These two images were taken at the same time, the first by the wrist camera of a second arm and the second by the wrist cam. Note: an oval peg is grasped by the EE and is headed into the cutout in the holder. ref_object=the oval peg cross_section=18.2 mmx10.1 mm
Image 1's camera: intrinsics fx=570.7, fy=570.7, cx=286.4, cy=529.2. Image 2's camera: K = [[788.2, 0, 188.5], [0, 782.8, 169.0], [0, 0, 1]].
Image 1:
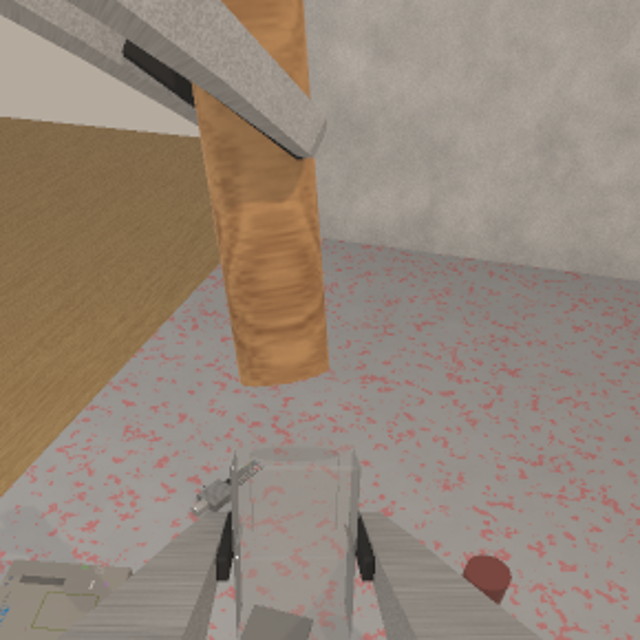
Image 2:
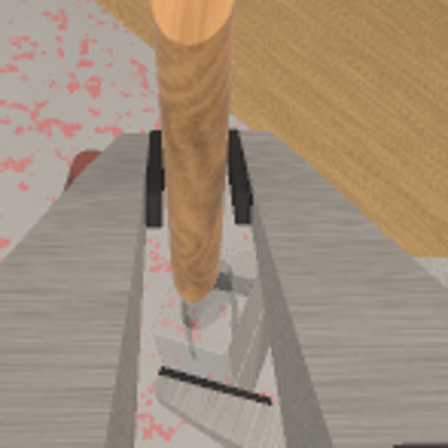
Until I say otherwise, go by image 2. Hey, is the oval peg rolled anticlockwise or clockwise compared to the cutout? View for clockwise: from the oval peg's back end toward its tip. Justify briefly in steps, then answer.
Across its tip, its midline runs from (172, 259) to (220, 263)
Matched to the cutout, that would run from (173, 253) to (218, 269)
So it's rolled about 15° anticlockwise
Answer: anticlockwise
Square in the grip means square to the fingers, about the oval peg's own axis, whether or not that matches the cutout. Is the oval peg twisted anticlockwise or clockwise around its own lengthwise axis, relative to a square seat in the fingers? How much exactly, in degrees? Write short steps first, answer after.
Across its tip, its midline runs from (172, 259) to (220, 263)
Square in the fingers, that would run from (172, 262) to (220, 260)
So it's rolled about 7° clockwise
Answer: 7 degrees clockwise
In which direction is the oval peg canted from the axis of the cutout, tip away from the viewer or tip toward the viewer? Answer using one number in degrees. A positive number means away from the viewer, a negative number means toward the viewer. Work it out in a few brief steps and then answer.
If it were straight, the oval peg would be seen about 34° from end-on
It's seen about 24° from end-on
Its back end leans 34 - 24 = 10° toward the viewer, so its tip points away from the viewer
Answer: 10
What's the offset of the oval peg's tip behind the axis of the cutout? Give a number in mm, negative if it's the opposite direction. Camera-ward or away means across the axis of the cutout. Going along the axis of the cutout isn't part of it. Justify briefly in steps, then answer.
Image 2: tip at (196, 261), cutout at (207, 293)
Image 1: tip at (285, 374), cutout at (294, 453)
Let g be the gap along the axis, d the offset away from image 2's camera, and s the offset to the right in image 2
s ≈ -0.9 mm
In image 2 it looks 6.9 mm out along the axis: 0.52 g + 0.85 d = 6.9
In image 1 it looks 15.5 mm out along the axis: 0.96 g + 0.15 d - 0.25 s = 15.5
Solving: g = 16.2 mm, d = -1.8 mm
Answer: -1.8
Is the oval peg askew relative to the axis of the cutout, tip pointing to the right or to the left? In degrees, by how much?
5 degrees left
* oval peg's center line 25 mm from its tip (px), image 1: (268, 233)
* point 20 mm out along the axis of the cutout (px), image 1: (295, 354)
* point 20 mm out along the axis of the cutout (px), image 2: (197, 243)
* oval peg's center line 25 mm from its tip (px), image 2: (195, 205)
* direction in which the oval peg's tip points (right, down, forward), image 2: [0.01, 0.51, 0.86]
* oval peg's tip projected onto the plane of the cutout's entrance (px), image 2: (204, 300)
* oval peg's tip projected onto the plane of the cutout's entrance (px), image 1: (285, 453)
